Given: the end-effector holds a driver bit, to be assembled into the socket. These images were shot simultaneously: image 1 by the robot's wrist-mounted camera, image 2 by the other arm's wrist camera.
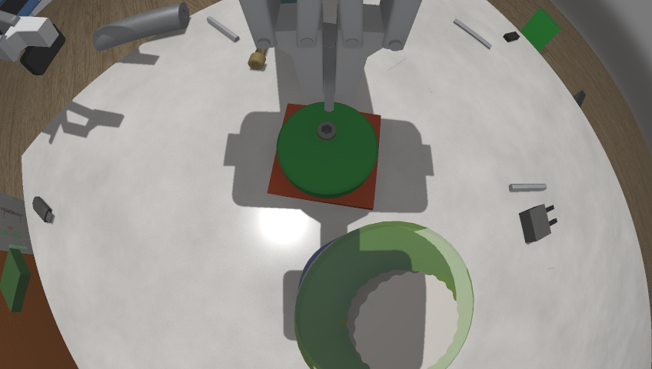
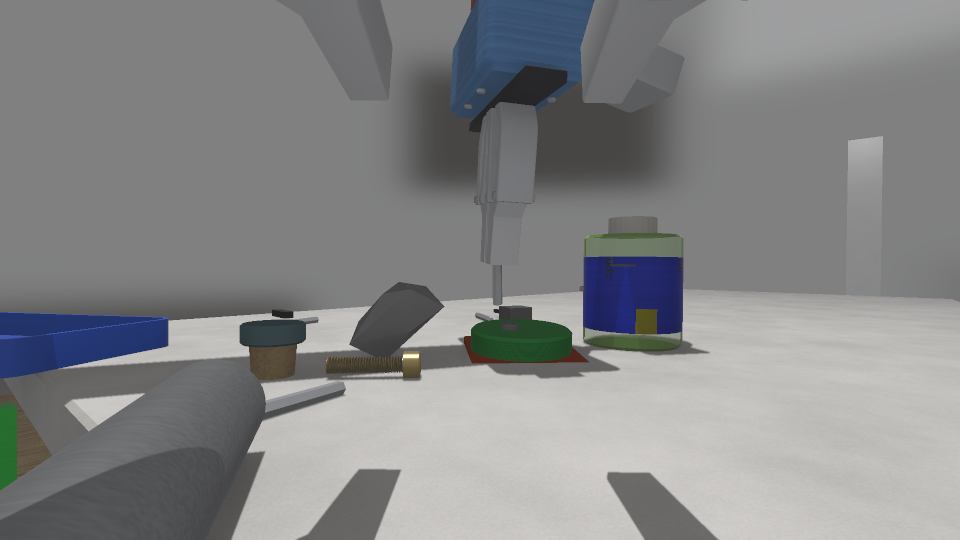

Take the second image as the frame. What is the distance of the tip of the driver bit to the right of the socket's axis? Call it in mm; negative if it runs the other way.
-7.5
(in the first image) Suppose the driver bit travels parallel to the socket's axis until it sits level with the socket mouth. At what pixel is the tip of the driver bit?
(328, 118)
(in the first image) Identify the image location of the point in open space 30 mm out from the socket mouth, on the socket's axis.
(327, 100)
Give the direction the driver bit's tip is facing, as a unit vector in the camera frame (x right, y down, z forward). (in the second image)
[0.02, 0.99, 0.10]
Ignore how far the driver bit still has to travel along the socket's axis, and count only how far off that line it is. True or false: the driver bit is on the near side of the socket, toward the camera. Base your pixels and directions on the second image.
True
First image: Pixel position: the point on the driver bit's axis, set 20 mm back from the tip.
(329, 85)
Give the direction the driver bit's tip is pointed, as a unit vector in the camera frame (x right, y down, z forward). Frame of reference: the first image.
[0.01, 0.31, 0.95]
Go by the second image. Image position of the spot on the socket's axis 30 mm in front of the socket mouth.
(510, 274)
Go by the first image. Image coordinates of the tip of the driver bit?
(329, 108)
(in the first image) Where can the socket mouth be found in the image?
(326, 129)
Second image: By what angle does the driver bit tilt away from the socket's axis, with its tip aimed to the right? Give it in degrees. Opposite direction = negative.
+2
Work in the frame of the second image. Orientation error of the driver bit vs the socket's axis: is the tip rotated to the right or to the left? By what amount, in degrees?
2° right
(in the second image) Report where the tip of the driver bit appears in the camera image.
(497, 304)
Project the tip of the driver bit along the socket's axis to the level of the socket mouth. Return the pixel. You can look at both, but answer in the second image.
(497, 323)
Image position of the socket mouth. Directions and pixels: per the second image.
(509, 323)
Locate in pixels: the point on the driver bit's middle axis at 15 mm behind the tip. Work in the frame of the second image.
(497, 279)
